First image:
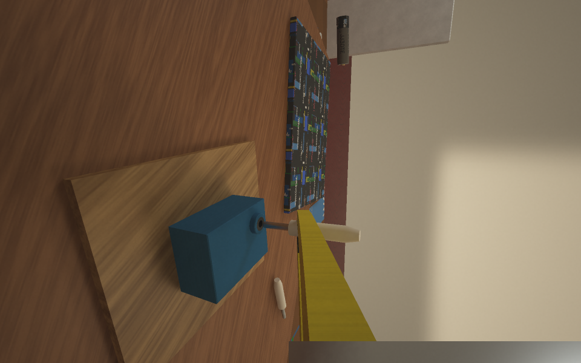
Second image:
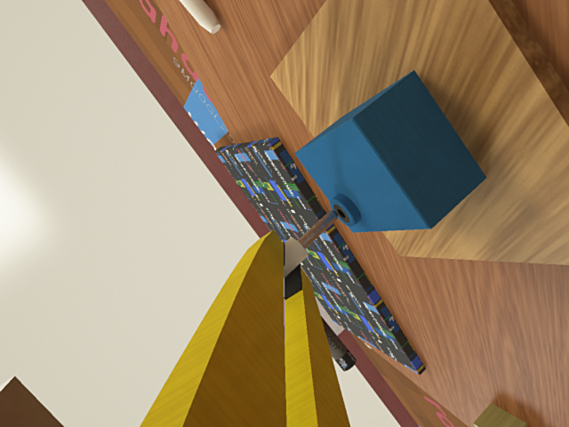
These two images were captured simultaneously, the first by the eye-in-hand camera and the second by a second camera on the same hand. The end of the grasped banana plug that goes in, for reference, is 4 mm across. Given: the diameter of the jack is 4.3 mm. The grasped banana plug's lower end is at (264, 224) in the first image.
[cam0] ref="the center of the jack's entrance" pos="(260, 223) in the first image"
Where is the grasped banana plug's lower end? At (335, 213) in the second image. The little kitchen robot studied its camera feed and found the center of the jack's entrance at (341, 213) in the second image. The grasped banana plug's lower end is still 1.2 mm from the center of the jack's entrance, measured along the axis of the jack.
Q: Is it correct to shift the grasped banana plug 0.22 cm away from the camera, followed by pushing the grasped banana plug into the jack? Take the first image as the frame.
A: Not yet. That move goes the wrong way. Swing the grasped banana plug's rear end 3° down in the image, pivoting on its tip. Shift the grasped banana plug 0.22 cm towards the camera. Then slide it straight in.
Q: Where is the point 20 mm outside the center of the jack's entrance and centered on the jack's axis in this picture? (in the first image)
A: (291, 229)
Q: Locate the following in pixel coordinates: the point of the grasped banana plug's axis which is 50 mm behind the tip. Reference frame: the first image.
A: (347, 234)
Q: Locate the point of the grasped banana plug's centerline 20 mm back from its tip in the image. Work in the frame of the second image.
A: (295, 250)
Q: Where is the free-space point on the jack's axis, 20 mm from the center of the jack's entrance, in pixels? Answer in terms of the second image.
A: (299, 248)
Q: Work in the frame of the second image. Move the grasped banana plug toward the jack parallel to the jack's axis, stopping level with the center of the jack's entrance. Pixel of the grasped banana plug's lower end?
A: (337, 211)
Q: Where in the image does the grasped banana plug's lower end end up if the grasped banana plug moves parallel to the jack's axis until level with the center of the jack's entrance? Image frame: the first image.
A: (262, 224)
